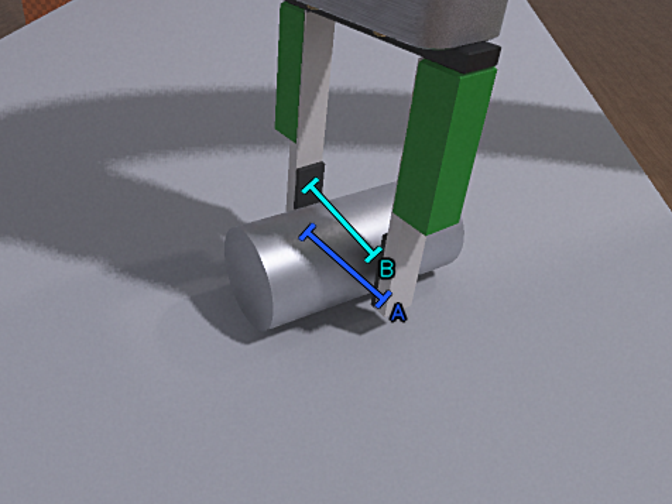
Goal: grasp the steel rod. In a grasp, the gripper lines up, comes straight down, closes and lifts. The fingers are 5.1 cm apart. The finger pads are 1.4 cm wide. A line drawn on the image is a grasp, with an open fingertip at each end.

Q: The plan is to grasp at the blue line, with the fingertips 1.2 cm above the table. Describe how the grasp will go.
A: It's held firmly, and lifts cleanly.
